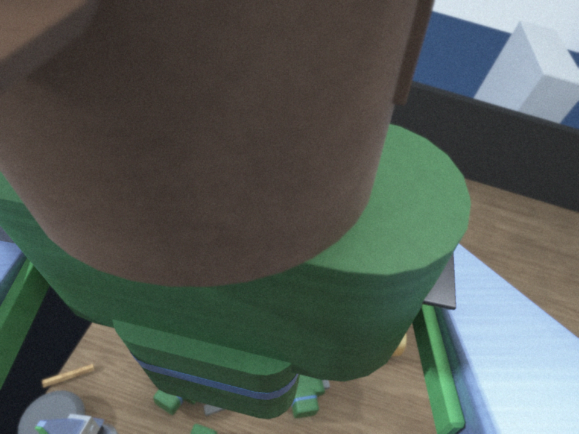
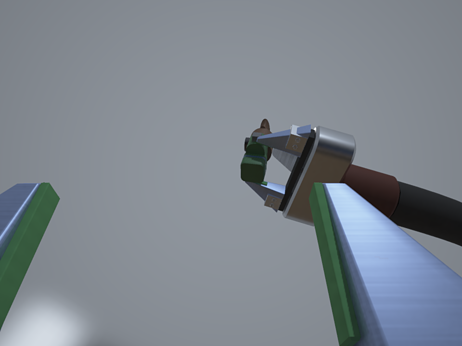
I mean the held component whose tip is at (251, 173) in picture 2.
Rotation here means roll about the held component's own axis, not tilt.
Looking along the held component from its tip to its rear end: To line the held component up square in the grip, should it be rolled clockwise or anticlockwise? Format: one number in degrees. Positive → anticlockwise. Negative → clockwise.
-13

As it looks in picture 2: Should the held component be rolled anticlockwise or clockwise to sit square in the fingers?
Clockwise

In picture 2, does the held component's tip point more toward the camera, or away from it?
Toward
